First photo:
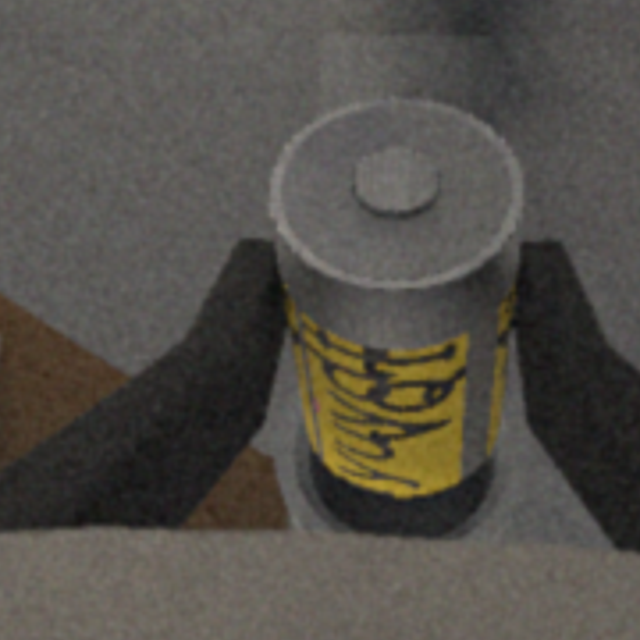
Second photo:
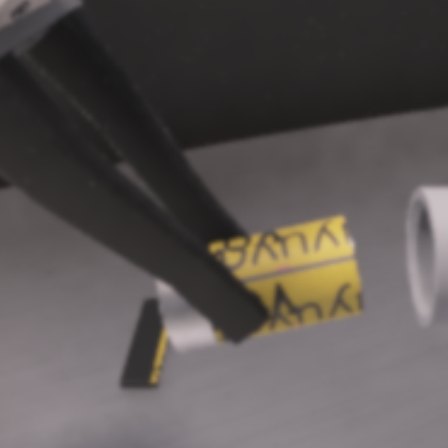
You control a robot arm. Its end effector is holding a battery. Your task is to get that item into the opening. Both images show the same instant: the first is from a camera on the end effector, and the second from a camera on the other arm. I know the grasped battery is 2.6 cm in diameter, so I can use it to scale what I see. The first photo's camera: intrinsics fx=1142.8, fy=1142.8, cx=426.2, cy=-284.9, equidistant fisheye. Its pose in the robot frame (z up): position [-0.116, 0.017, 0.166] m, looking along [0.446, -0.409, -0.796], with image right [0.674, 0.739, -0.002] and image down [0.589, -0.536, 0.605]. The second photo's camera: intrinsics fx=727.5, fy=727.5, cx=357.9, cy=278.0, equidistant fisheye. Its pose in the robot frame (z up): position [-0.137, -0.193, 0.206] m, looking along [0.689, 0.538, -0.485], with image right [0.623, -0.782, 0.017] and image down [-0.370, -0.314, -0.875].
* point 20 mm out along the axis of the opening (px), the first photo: [402, 414]
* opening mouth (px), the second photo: [420, 257]
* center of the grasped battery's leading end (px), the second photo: [353, 264]
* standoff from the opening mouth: 17.9 mm
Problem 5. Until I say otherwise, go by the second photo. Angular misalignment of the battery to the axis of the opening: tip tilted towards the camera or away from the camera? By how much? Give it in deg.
towards, 4 deg
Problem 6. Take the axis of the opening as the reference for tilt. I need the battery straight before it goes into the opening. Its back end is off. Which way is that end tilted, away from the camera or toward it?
Away from the camera.
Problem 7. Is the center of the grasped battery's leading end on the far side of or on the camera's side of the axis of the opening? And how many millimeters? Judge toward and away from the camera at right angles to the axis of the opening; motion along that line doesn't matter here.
far side, 0.5 mm
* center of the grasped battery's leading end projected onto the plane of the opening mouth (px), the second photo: [420, 261]
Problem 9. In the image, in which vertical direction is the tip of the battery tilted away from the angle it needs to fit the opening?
Up
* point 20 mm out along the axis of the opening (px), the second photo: [345, 261]
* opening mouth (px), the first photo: [402, 453]
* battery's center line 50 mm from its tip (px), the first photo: [396, 186]
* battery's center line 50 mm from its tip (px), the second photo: [169, 304]
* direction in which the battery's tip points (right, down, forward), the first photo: [0.00, 0.89, 0.46]
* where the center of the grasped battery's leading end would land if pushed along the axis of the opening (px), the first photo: [403, 447]
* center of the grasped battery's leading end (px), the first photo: [403, 412]
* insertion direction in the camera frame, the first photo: [-0.02, 0.80, 0.60]
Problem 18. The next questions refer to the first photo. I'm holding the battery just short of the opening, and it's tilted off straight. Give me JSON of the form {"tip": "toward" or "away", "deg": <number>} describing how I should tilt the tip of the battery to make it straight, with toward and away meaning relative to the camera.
{"tip": "away", "deg": 10}
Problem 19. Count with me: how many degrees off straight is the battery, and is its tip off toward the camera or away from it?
10 degrees, toward the camera.
